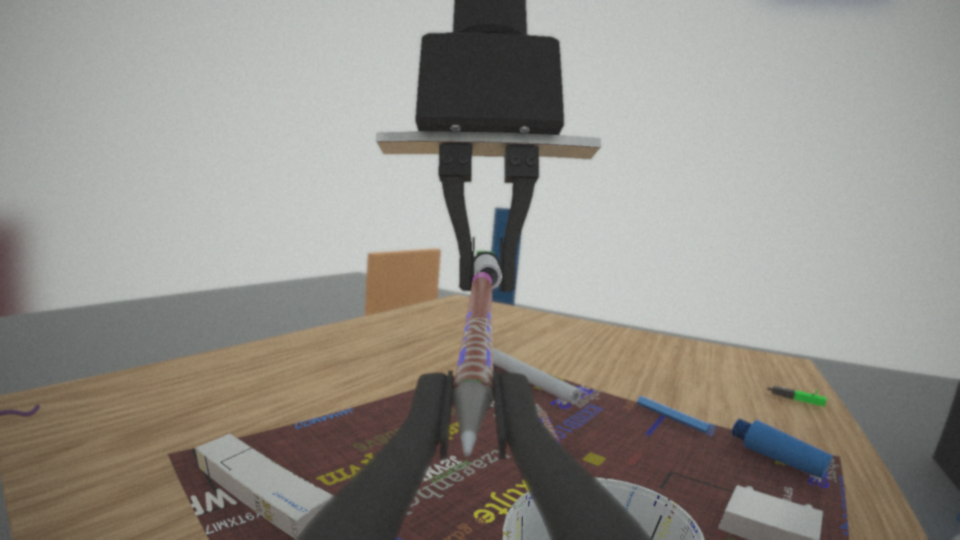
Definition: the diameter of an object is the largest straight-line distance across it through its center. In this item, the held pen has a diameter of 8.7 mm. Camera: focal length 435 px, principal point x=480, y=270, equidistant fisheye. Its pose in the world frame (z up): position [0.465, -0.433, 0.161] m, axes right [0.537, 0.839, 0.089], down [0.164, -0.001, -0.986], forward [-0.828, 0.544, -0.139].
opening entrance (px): x=488, y=277
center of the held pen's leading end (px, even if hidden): x=482, y=280
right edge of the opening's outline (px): x=498, y=277
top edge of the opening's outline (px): x=488, y=267
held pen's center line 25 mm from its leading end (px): x=481, y=293
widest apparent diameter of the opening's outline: 20 px
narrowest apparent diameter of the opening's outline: 20 px
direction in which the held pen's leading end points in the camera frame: [0.02, -0.18, 0.98]
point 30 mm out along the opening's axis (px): x=490, y=290
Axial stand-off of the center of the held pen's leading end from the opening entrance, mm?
Unclear from nearly end-on: roughly 0 to 10 mm. A side view would settle it.
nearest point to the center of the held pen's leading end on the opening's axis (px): x=488, y=277
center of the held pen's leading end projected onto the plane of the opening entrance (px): x=482, y=280
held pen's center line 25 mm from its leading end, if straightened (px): x=483, y=292
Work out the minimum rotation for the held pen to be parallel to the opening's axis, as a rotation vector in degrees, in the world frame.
[-1, -1, 2]
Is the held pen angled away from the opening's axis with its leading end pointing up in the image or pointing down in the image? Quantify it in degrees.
1 degree up
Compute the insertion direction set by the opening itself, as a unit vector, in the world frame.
[-0.85, 0.52, 0.02]
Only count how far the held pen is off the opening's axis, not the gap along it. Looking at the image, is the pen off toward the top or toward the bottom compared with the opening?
It's off toward the bottom of the image.
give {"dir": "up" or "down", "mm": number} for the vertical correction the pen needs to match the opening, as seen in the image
{"dir": "up", "mm": 1.5}
